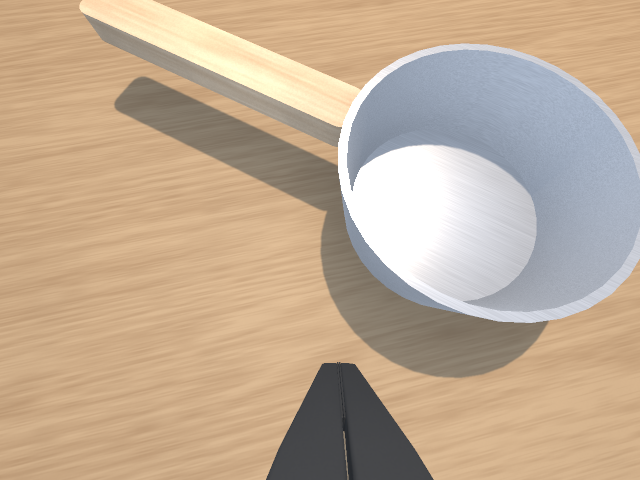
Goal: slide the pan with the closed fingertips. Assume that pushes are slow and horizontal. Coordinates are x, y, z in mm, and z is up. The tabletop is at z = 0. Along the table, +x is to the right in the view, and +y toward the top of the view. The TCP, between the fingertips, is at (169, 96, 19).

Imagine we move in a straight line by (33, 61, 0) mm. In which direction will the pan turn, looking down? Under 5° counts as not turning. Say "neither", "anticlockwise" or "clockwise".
neither

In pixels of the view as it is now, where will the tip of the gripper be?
(406, 225)

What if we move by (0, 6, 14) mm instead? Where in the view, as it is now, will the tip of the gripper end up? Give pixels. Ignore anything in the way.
(340, 354)

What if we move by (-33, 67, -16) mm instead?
(269, 224)

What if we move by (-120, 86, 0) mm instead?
(86, 174)

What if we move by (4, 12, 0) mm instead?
(346, 337)

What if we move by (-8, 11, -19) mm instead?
(318, 338)
